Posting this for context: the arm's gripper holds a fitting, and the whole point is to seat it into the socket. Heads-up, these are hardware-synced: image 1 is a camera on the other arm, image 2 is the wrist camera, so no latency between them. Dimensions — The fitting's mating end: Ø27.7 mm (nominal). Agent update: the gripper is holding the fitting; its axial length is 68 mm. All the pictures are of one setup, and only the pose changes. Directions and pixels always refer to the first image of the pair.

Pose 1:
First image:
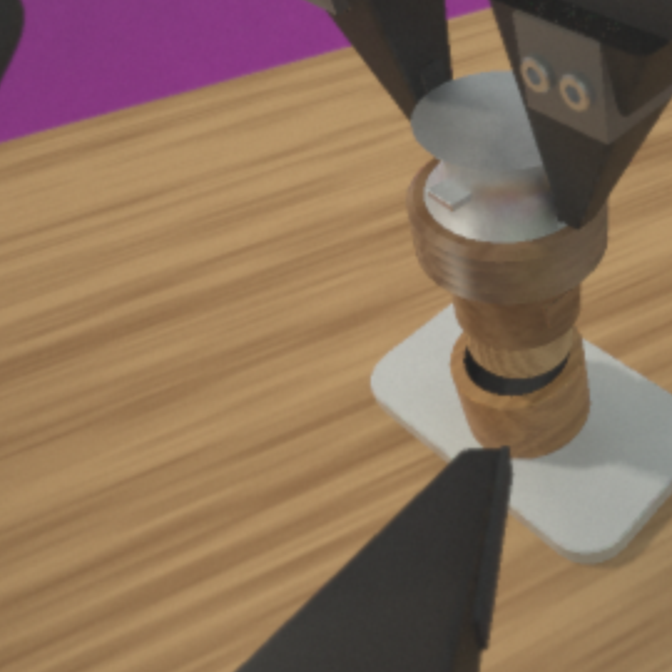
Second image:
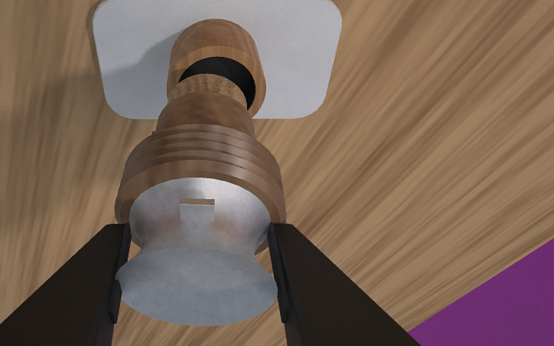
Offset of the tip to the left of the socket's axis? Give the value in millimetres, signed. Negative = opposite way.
-2.0

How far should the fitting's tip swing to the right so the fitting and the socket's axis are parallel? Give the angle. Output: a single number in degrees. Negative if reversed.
+5
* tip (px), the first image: x=521, y=338

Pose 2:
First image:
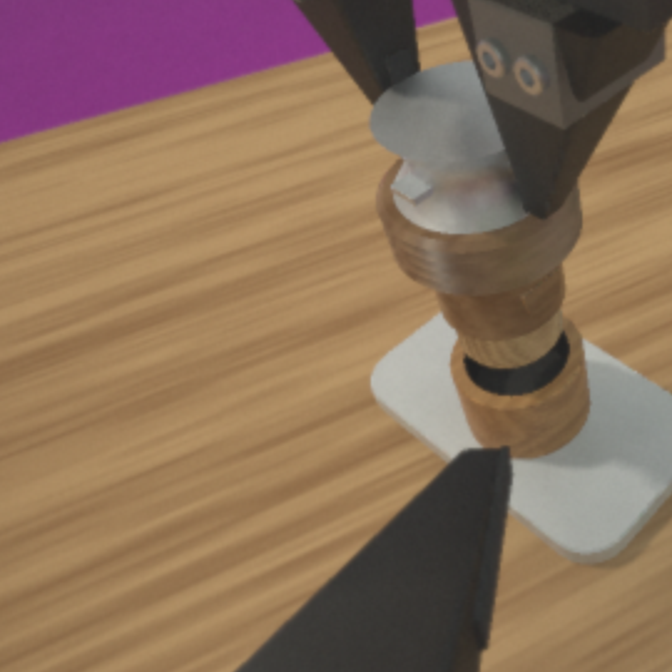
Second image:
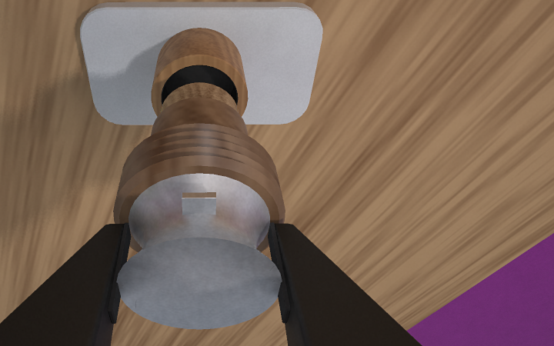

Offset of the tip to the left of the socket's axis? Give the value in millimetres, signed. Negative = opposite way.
0.0

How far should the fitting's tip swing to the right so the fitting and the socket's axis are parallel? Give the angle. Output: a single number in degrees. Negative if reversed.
0
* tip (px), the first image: x=511, y=328

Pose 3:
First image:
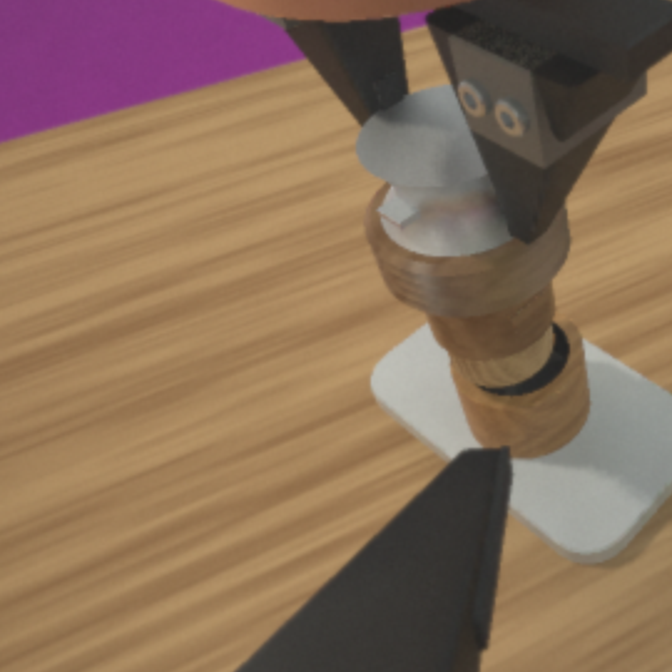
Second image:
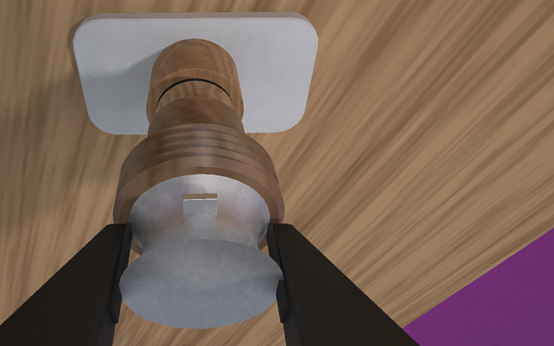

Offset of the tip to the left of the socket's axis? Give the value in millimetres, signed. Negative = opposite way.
+3.4

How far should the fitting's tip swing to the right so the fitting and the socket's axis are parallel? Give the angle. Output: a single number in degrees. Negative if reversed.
0
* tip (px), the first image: x=502, y=347
